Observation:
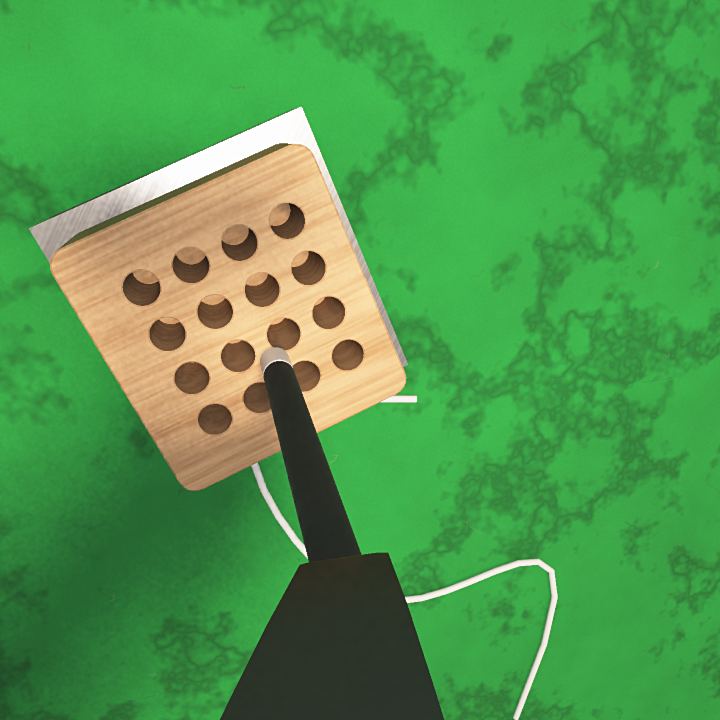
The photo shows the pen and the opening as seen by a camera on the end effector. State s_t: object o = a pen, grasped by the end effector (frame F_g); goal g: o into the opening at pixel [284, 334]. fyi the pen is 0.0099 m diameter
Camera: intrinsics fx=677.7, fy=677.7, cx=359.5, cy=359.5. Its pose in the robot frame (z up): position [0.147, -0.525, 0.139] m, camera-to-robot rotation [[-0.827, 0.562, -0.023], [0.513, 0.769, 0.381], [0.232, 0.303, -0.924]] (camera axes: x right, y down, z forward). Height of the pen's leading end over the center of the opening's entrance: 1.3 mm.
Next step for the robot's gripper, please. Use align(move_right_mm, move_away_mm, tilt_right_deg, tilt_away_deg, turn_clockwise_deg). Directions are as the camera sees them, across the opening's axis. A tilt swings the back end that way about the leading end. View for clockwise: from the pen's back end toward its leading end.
align(6.2, -6.5, 1, -2, 0)
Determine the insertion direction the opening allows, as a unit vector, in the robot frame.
[0.00, 0.00, -1.00]
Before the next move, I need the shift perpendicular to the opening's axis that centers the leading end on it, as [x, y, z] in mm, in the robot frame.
[-7.5, -5.1, 0.0]
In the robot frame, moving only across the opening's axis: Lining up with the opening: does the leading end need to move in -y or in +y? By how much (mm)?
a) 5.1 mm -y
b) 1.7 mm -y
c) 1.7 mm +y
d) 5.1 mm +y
a
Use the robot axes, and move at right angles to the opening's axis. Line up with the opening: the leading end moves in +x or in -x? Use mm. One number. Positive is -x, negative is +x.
7.5
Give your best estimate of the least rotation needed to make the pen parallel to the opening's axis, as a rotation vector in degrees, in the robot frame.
[2, -2, 0]
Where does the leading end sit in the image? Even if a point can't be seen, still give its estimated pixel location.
(274,360)
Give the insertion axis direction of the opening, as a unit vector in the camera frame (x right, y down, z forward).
[-0.23, -0.30, 0.92]
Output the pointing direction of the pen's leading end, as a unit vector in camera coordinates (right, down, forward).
[-0.22, -0.34, 0.91]
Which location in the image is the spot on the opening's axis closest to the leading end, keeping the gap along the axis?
(284,335)
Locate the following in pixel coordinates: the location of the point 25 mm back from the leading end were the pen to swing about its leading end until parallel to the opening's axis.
(284,385)
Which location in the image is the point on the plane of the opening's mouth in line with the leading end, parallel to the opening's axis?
(274,359)
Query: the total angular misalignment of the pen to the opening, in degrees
2
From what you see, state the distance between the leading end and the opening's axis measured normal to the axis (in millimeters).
9.0
